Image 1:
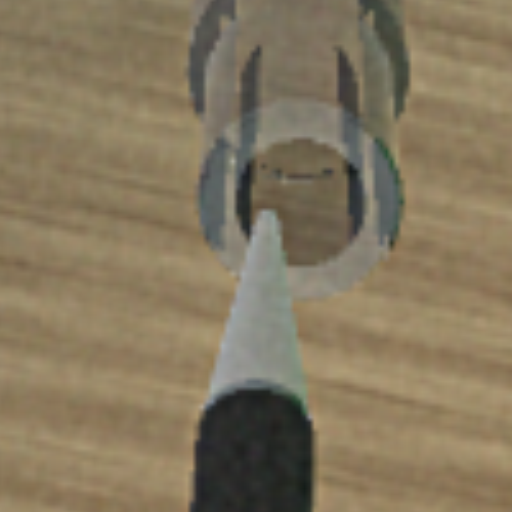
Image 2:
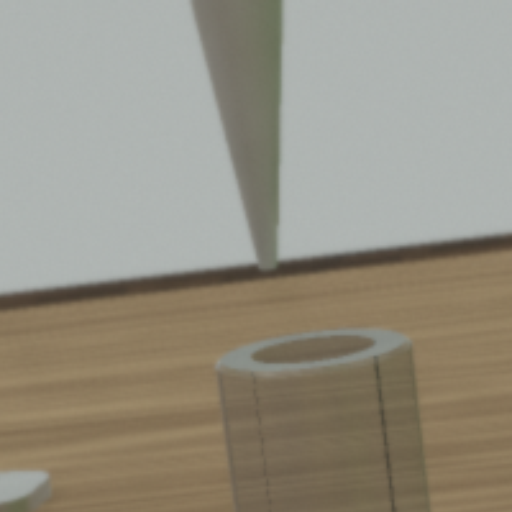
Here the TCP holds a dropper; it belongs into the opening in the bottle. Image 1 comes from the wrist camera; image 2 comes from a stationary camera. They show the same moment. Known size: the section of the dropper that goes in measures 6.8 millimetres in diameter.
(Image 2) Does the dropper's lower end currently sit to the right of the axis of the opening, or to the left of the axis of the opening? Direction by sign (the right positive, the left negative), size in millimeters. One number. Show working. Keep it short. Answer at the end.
Tip at (268, 266), opening at (312, 349)
Gap along the axis ≈ 6.2 mm
Pushed straight in, it lands at (278, 350)
Its miss has a component of 34.1 px to the left
Scale that way ≈ 13.81 px/mm
Offset = 34.1 / 13.81 = 2.5 mm
Final answer: -2.5

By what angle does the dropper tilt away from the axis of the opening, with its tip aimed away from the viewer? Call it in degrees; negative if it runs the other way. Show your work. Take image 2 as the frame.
If it were straight, the dropper would be seen about 81° from end-on
It's seen about 69° from end-on
Its back end leans 81 - 69 = 12° toward the viewer, so its tip points away from the viewer
Final answer: 12

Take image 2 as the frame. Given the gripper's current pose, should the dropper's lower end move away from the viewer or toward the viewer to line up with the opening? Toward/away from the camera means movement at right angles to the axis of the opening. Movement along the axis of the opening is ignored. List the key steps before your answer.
Image 2: tip at (268, 266), opening at (312, 349)
Image 1: tip at (267, 218), opening at (300, 202)
Let g be the gap along the axis, d the offset away from image 2's camera, and s the offset to the right in image 2
s ≈ -2.5 mm
In image 2 it looks 6.3 mm out along the axis: 0.98 g + 0.19 d = 6.3
In image 1 it looks 1.0 mm out along the axis: 0.39 g - 0.91 d + 0.18 s = 1.0
Solving: g = 6.2 mm, d = 1.1 mm
Final answer: toward

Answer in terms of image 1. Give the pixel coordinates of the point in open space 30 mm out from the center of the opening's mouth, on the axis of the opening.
(302, 410)

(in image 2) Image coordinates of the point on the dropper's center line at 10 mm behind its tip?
(252, 134)

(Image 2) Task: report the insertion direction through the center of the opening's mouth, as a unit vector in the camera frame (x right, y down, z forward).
[0.12, 0.96, 0.27]

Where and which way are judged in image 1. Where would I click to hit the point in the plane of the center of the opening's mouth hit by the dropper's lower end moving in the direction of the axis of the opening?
(267, 181)

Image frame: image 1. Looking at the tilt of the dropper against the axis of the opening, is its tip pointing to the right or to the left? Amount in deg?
1° right
